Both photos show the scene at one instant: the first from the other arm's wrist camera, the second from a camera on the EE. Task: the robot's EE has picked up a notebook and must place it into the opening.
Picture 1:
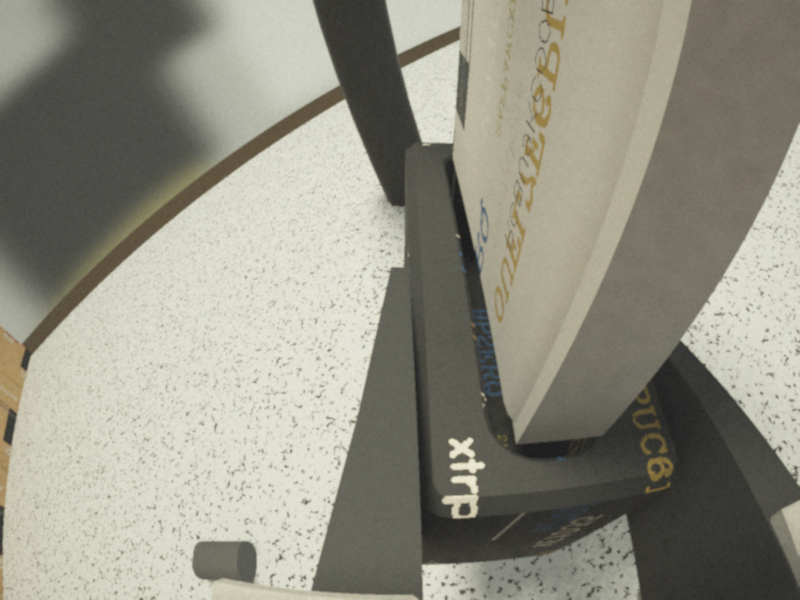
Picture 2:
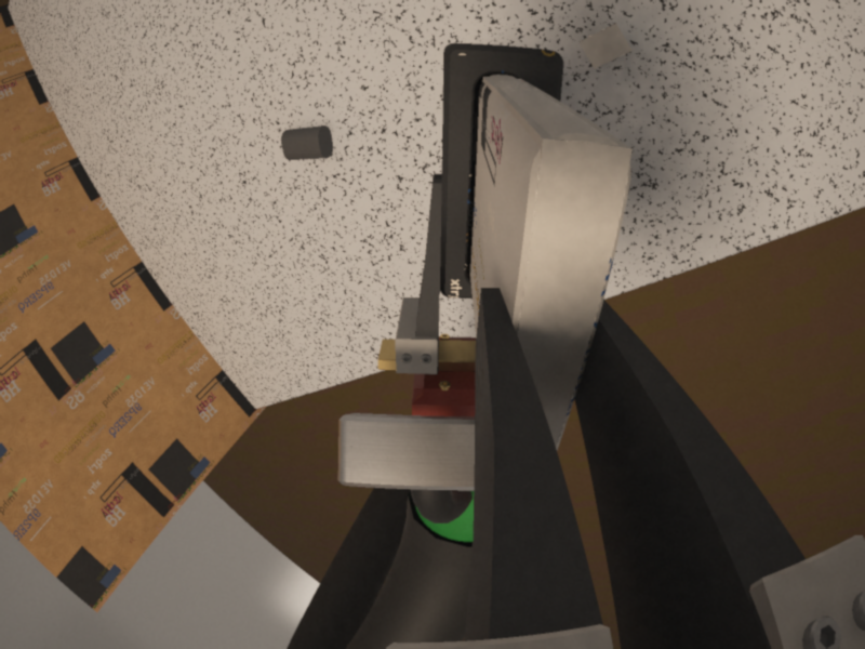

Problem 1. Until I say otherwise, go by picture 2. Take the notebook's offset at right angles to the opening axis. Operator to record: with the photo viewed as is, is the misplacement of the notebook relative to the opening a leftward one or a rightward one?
Rightward
